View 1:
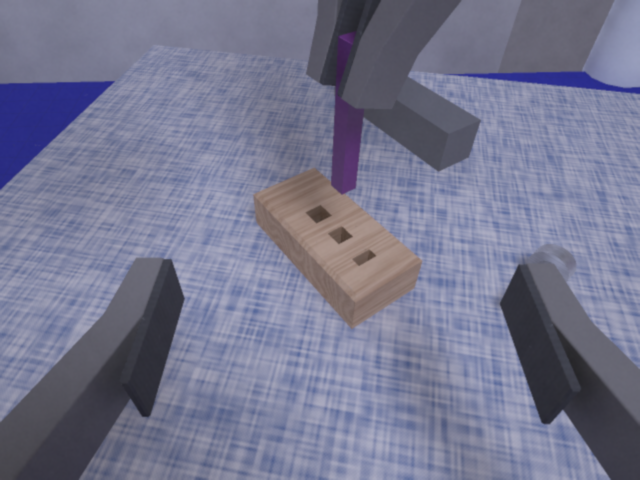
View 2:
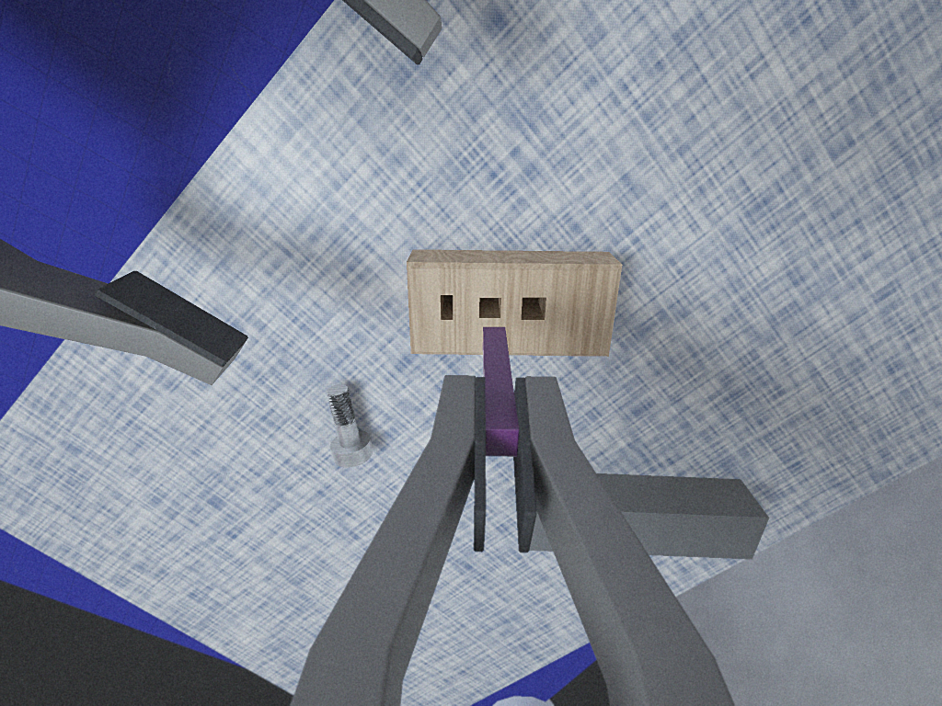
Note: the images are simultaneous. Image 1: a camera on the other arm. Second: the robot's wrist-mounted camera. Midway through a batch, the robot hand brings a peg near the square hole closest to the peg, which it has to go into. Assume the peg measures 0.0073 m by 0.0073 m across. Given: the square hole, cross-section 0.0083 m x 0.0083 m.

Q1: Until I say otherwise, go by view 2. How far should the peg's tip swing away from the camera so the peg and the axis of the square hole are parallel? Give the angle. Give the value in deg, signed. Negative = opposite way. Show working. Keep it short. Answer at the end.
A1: Tip at [493, 336]
50 mm back along its center line: [499, 418]
If it were straight, that would be at [500, 419]
The difference has a component of 0.7 px closer to the camera
At about 3.51 px/mm, that's 0.7 / 3.51 = 0.2 mm
Its rear end leans asin(0.2 / 50) = 0° that way
Answer: 0
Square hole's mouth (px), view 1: [340, 234]
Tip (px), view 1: [343, 187]
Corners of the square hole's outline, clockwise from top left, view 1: [327, 233], [341, 225], [353, 236], [338, 244]
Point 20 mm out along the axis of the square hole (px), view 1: [342, 201]
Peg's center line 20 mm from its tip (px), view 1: [346, 146]
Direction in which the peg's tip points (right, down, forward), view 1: [-0.02, 0.68, 0.73]
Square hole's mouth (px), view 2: [490, 308]
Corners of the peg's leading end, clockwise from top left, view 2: [483, 326], [505, 326], [504, 346], [482, 346]
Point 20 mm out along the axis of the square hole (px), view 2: [491, 327]
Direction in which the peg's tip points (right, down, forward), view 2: [0.01, -0.43, 0.90]
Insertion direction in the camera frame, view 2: [0.01, -0.43, 0.90]
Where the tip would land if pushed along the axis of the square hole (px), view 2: [491, 308]
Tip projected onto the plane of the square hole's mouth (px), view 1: [339, 234]

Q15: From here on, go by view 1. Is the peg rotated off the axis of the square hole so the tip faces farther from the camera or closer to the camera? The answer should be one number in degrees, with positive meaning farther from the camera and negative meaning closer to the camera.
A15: 0
